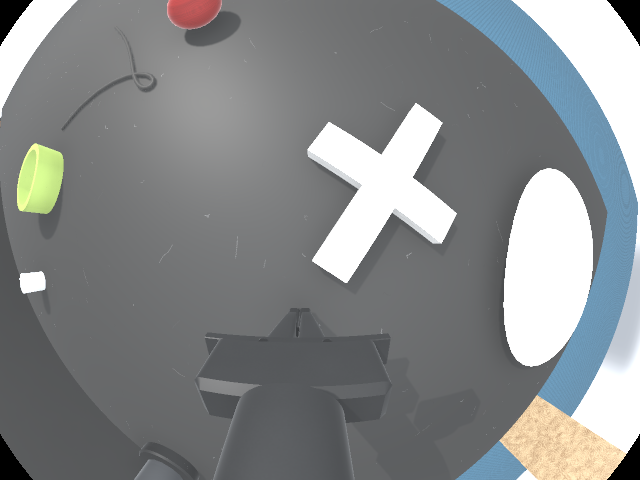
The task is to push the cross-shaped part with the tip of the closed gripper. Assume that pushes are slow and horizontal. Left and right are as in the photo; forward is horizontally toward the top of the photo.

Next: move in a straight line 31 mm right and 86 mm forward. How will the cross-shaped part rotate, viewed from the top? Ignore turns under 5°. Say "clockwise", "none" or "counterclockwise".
clockwise

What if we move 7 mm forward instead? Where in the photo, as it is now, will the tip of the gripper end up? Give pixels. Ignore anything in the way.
[299, 304]
